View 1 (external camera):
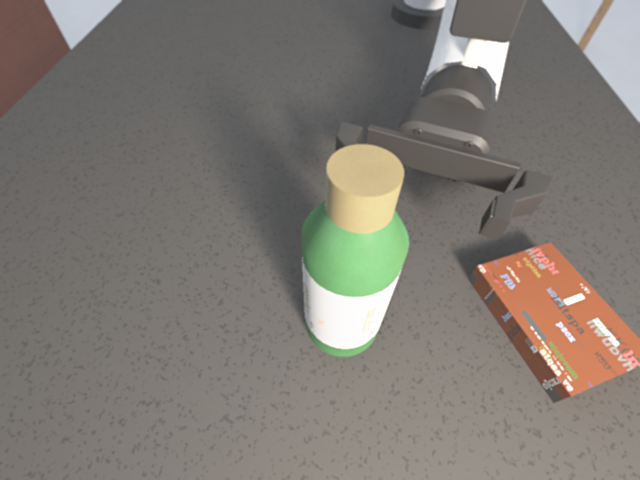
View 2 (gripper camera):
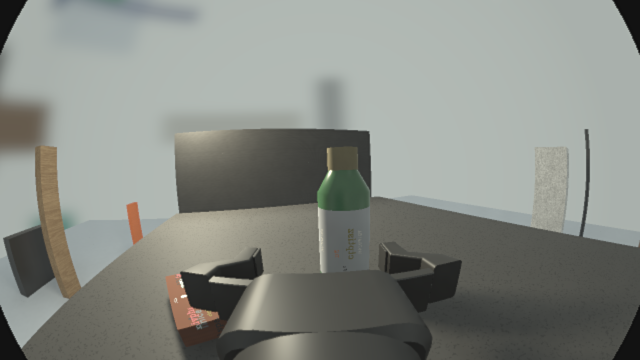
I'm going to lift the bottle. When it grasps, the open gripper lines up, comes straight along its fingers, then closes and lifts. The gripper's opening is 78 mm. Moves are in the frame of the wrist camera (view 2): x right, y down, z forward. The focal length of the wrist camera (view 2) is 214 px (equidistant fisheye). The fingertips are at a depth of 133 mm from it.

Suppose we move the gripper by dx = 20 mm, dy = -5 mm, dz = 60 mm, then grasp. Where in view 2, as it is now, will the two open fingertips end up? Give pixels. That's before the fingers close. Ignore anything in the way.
(299, 232) and (382, 228)

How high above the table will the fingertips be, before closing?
57 mm

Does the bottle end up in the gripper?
Yes.

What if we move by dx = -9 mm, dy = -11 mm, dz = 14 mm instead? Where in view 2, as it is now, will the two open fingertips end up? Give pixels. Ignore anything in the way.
(254, 238) and (362, 235)

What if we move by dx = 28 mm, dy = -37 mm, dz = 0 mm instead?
(303, 206) and (419, 199)

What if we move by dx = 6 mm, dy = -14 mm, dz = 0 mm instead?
(269, 241) and (387, 235)

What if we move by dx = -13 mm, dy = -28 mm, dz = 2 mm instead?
(242, 218) and (360, 214)

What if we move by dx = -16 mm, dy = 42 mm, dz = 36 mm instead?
(258, 287) and (347, 286)

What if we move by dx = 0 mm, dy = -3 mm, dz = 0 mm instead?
(262, 255) and (378, 250)

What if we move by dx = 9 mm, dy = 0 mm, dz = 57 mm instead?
(287, 238) and (371, 234)
